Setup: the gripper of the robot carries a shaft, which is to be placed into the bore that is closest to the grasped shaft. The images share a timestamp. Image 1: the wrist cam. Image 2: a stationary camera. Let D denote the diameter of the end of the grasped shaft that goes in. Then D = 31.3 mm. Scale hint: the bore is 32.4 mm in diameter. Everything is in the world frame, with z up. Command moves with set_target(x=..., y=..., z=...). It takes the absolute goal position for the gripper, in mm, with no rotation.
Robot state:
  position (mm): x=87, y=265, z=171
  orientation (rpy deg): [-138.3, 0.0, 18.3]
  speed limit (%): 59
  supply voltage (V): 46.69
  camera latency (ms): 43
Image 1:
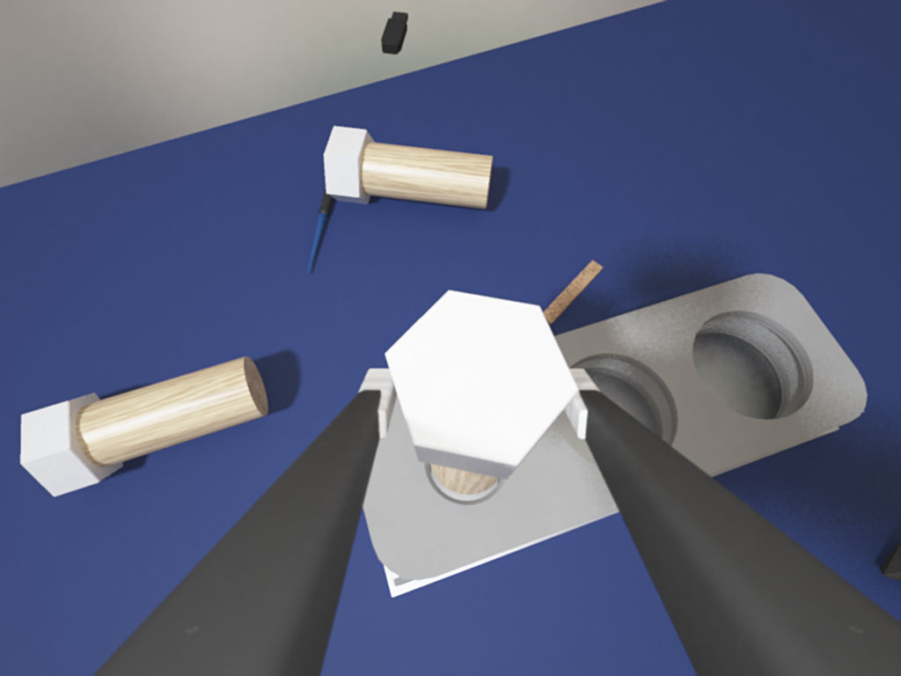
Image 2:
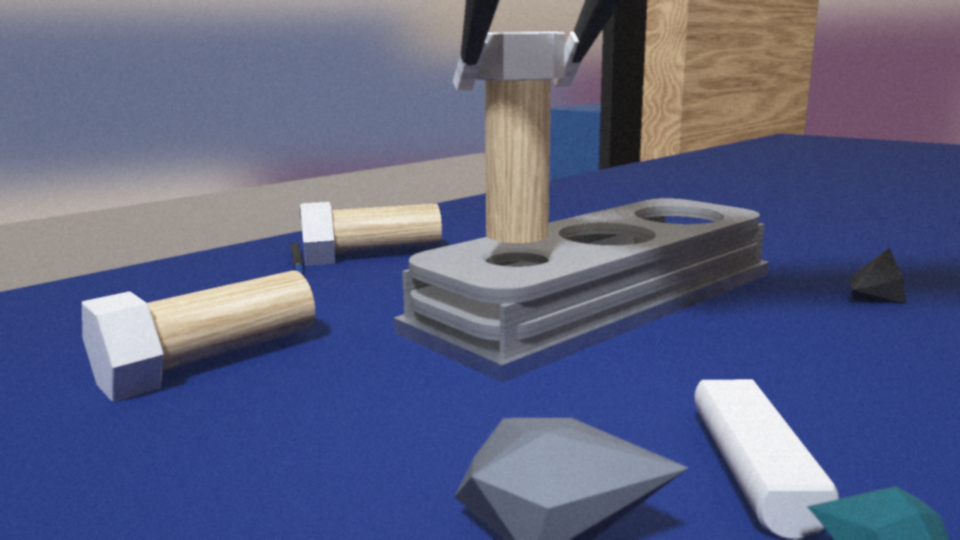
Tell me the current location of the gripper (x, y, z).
x=87, y=265, z=171
